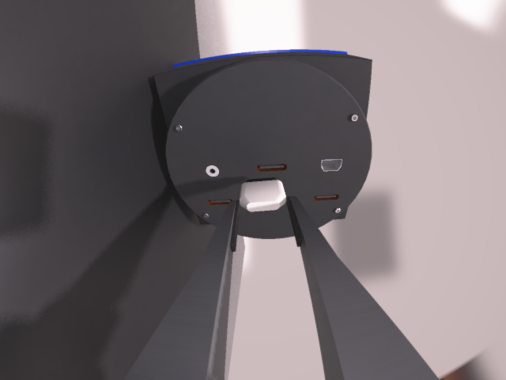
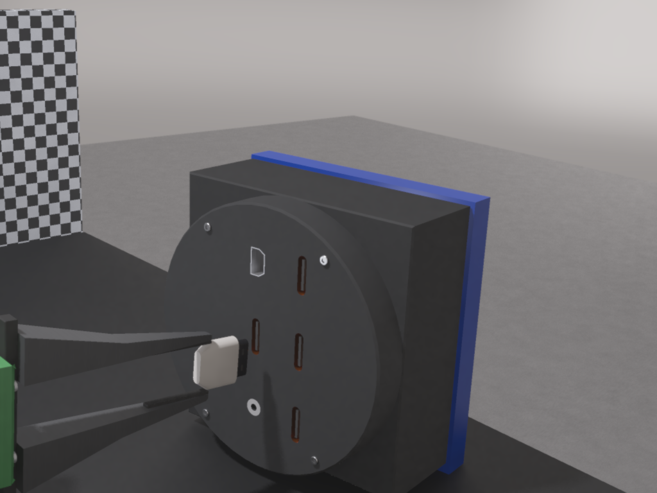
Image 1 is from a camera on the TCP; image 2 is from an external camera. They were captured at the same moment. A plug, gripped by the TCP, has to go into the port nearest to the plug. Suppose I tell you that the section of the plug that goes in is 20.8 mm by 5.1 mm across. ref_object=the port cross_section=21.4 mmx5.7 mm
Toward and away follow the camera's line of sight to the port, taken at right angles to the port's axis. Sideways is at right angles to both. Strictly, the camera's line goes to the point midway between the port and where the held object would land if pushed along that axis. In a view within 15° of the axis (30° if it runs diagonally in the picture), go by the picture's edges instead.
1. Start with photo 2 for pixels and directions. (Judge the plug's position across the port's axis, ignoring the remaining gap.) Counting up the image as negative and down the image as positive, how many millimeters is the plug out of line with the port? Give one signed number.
+8 mm

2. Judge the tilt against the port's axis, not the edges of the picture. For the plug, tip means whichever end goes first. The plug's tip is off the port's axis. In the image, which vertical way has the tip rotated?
Down

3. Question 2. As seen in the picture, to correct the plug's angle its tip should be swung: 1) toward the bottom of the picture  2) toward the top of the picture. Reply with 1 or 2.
2

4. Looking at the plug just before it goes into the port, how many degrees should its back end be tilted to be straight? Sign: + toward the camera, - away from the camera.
+8°

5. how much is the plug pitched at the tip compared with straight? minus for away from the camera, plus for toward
+8°
